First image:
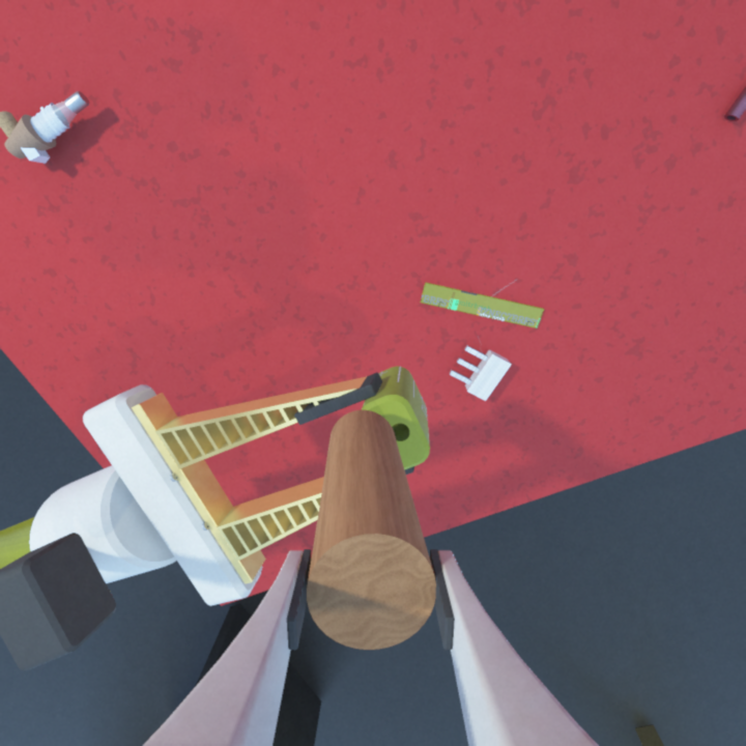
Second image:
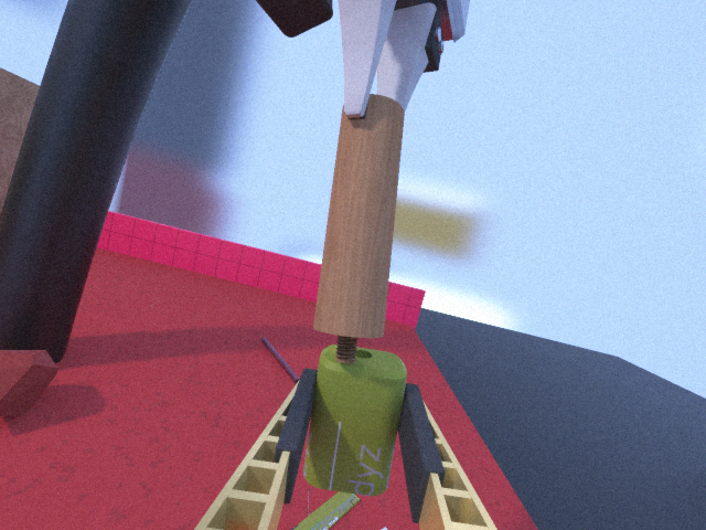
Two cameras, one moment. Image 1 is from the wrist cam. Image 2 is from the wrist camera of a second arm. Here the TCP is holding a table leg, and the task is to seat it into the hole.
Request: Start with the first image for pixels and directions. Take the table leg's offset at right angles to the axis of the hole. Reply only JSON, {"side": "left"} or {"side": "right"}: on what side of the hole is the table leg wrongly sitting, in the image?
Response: {"side": "left"}

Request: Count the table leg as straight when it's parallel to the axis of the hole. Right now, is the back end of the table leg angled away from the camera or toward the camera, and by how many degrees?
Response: Toward the camera, 8 degrees

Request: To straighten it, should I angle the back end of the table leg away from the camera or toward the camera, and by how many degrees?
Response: Away from the camera, 8 degrees

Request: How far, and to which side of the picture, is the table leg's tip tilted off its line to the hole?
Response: 7° to the left

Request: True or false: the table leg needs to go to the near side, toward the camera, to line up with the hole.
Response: True
